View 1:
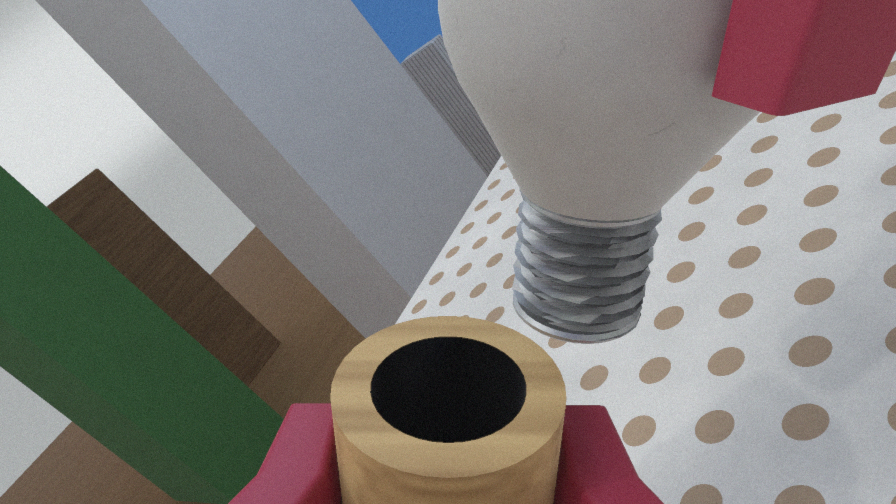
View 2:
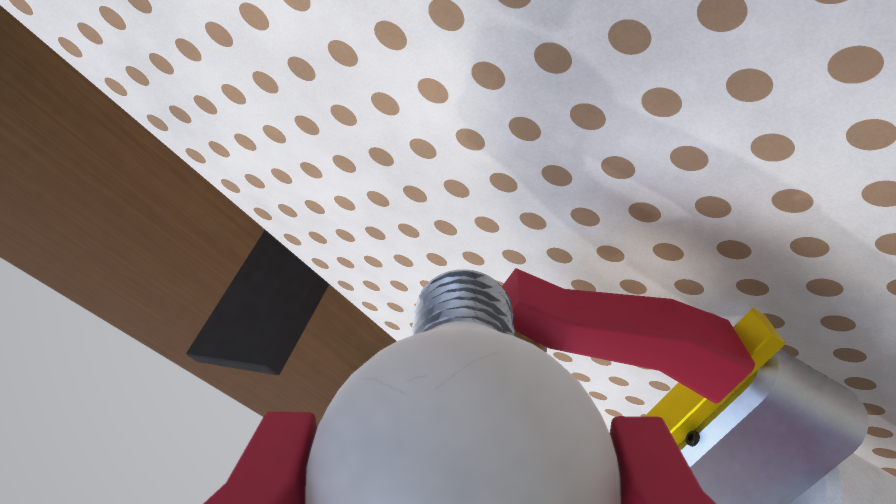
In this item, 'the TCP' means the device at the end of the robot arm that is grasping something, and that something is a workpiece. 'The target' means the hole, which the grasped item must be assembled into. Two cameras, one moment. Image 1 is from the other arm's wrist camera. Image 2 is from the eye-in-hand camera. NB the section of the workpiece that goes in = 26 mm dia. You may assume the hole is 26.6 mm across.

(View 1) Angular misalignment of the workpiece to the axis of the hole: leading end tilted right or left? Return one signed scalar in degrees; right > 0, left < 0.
-1
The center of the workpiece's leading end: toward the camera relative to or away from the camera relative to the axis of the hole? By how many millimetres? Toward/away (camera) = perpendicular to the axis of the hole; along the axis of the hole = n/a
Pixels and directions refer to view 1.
25.5 mm away
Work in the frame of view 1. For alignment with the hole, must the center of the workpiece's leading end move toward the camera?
Yes
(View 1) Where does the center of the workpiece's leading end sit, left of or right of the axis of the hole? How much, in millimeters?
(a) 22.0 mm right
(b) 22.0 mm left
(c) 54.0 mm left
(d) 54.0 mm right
a
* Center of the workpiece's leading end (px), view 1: [574, 307]
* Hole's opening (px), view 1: [448, 384]
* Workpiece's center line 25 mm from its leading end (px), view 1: [590, 193]
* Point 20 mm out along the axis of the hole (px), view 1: [449, 285]
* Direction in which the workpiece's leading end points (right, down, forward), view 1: [-0.02, 0.87, 0.49]
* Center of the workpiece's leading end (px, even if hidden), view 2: [463, 309]
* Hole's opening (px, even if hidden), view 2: [483, 405]
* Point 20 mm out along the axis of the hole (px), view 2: [485, 457]
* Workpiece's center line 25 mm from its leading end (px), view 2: [462, 367]
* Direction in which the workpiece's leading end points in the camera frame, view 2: [0.03, -0.45, 0.89]
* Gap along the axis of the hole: 0.3 mm
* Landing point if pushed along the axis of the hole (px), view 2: [463, 308]
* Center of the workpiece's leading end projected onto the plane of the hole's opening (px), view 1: [574, 309]
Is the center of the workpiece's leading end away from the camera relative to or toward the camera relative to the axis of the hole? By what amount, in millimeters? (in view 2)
33.3 mm toward
